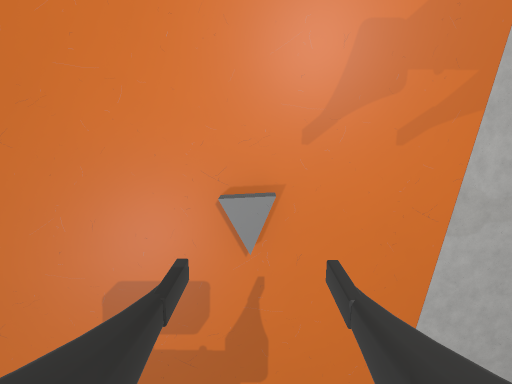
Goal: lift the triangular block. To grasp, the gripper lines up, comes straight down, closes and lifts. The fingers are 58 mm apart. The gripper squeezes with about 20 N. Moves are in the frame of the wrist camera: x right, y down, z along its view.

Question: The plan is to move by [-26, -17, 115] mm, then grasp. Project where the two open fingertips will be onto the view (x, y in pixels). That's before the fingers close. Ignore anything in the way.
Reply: [191, 210] and [260, 211]

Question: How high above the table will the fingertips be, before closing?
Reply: 3 mm

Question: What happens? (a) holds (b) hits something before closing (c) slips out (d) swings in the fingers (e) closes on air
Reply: b

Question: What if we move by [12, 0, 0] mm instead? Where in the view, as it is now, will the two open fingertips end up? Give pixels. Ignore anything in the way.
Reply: [216, 269] and [353, 270]

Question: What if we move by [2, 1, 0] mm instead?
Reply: [194, 271] and [331, 273]

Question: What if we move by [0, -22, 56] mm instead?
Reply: [210, 209] and [303, 210]

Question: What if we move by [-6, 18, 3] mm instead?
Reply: [176, 307] and [309, 309]

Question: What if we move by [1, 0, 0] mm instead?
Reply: [191, 269] and [328, 270]

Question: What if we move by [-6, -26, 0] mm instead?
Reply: [175, 207] and [312, 208]

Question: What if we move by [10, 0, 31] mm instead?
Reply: [222, 253] and [330, 254]

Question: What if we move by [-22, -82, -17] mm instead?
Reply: [118, 57] and [277, 57]
